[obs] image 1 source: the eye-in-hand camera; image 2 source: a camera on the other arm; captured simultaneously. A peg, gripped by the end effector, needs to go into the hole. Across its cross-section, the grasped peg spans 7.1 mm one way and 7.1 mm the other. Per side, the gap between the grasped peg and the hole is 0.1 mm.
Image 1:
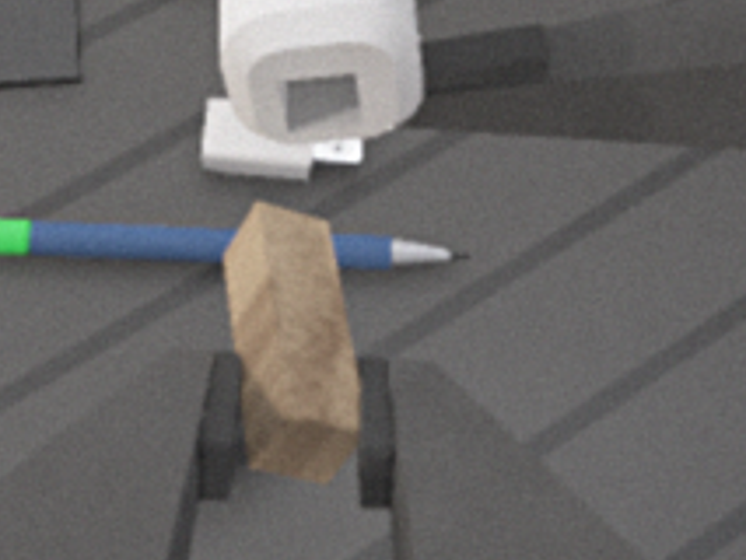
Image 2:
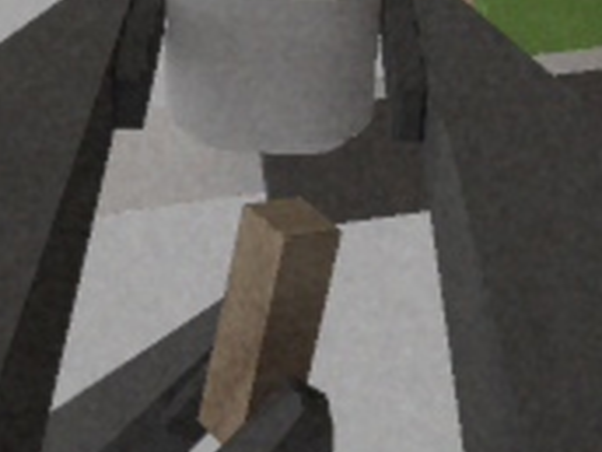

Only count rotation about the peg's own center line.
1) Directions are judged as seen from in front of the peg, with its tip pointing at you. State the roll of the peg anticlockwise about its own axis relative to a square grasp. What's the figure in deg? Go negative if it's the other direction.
25
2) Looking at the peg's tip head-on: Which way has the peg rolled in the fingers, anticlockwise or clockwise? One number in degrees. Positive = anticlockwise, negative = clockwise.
25
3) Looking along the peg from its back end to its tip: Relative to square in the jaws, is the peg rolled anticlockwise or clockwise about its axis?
clockwise
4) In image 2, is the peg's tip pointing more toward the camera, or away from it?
toward
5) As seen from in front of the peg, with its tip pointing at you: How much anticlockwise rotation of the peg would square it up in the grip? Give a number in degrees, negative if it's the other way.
-25
